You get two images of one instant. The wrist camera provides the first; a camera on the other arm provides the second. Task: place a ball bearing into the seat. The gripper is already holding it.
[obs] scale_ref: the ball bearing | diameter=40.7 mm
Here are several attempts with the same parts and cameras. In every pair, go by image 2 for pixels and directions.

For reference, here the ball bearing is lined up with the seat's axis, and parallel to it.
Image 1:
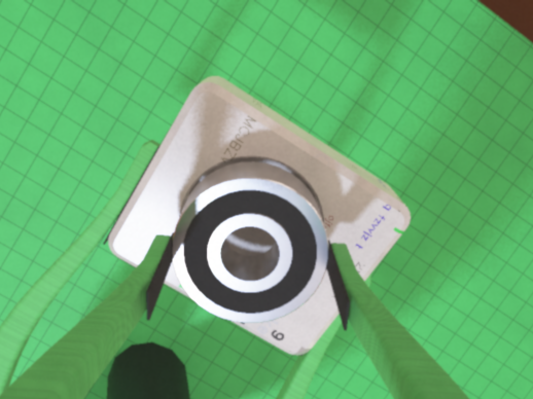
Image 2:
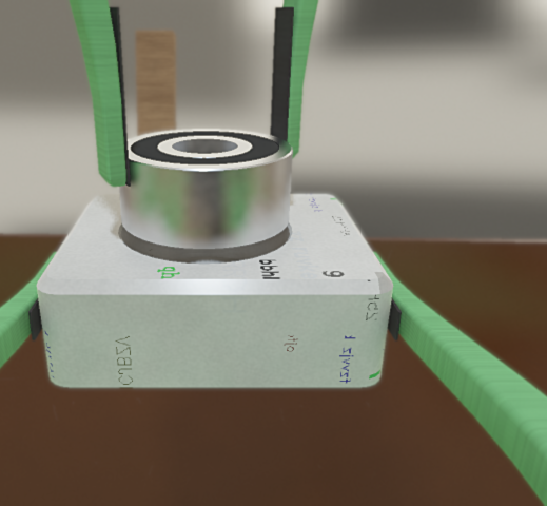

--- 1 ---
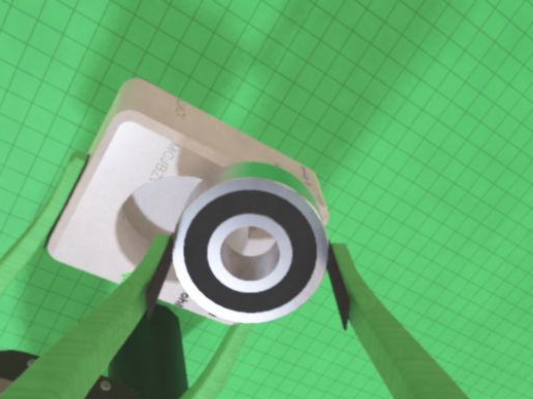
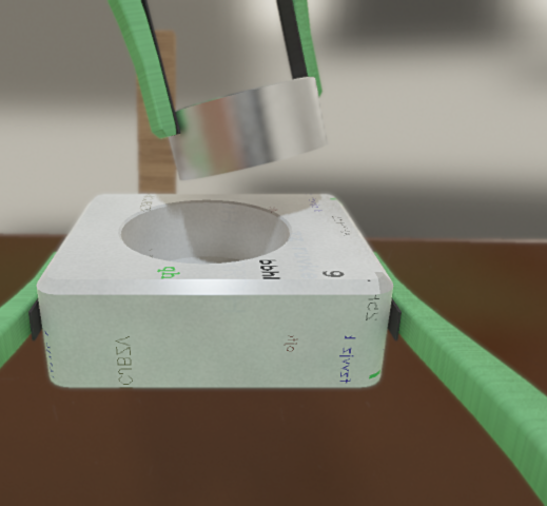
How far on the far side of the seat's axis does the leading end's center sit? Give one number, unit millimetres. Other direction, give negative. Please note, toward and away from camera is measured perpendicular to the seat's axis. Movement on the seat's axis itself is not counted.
18.7
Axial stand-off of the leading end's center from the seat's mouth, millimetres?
11.8 mm

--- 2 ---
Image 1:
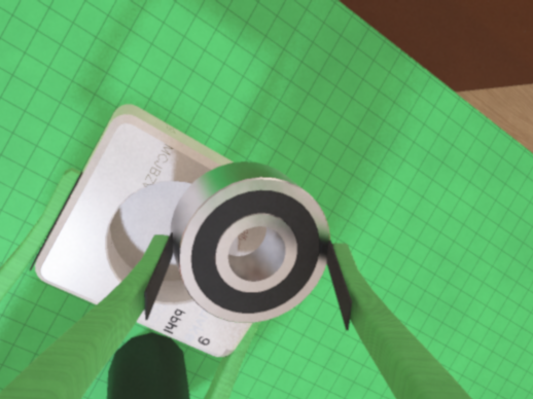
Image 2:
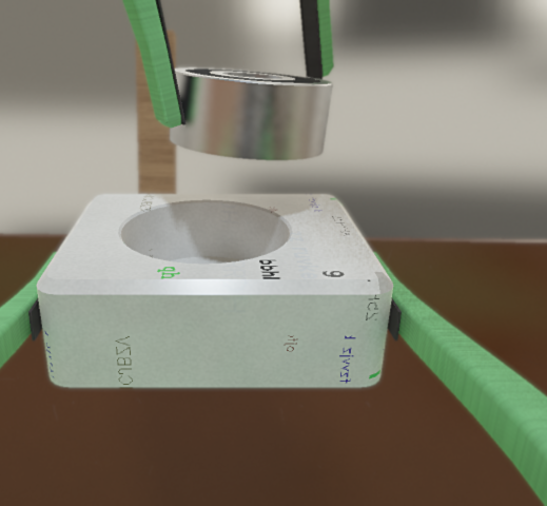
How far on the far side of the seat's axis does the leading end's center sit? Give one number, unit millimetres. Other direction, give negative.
18.5
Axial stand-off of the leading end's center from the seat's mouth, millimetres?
16.8 mm
